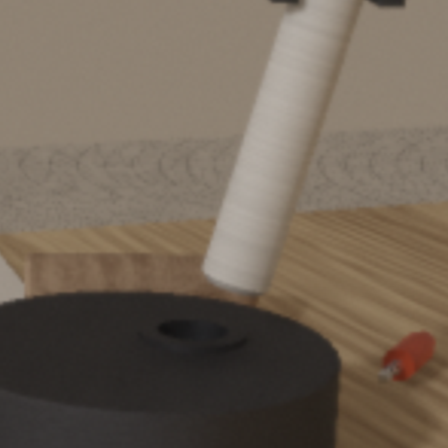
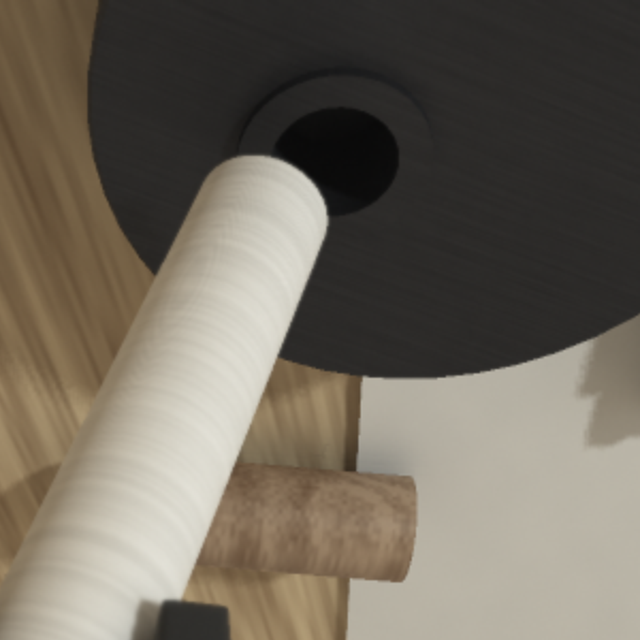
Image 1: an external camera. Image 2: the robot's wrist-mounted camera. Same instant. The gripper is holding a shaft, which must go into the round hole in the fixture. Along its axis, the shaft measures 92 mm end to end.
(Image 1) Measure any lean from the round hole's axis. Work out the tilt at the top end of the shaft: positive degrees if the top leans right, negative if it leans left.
+15°
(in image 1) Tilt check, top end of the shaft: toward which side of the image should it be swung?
Left
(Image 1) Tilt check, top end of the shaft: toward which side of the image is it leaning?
Right
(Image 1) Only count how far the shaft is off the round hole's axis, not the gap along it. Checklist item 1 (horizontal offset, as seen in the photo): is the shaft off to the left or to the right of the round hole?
Right
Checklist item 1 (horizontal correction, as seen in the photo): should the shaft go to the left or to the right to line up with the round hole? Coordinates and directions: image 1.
Left
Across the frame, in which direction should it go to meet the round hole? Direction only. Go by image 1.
left
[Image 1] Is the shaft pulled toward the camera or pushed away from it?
pushed
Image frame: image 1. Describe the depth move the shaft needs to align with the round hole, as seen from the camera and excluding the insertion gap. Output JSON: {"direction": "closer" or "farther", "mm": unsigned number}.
{"direction": "closer", "mm": 1.1}
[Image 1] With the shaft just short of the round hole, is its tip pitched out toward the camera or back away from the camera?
Out toward the camera
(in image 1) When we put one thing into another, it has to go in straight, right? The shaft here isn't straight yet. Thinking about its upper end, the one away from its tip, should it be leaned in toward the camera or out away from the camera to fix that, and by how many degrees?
In toward the camera, 3 degrees.
